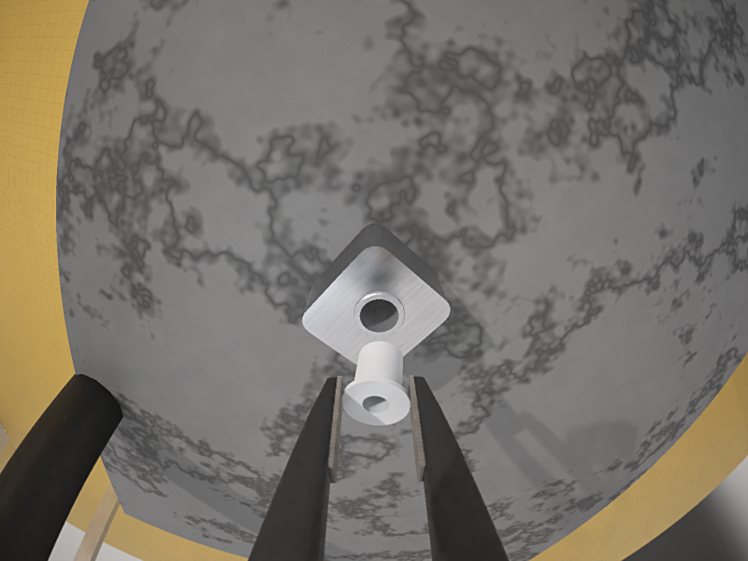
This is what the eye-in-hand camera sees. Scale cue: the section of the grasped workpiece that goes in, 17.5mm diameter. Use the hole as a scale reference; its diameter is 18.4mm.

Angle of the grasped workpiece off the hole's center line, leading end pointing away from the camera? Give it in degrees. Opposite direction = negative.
-3
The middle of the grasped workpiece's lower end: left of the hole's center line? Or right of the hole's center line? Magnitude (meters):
0.0001 m right
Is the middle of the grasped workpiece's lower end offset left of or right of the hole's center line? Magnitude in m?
0.0001 m right
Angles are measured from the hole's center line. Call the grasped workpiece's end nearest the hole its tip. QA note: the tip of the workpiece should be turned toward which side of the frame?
Left
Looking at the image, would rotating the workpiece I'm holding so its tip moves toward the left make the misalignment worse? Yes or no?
No
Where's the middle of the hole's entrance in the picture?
(379, 316)
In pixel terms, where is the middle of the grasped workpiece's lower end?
(380, 358)
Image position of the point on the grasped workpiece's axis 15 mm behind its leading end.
(377, 385)
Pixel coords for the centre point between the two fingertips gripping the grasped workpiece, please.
(375, 384)
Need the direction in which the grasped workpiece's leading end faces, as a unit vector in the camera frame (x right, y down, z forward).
[0.09, -0.50, 0.86]
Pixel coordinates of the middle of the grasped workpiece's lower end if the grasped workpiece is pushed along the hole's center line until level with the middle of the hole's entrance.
(379, 316)
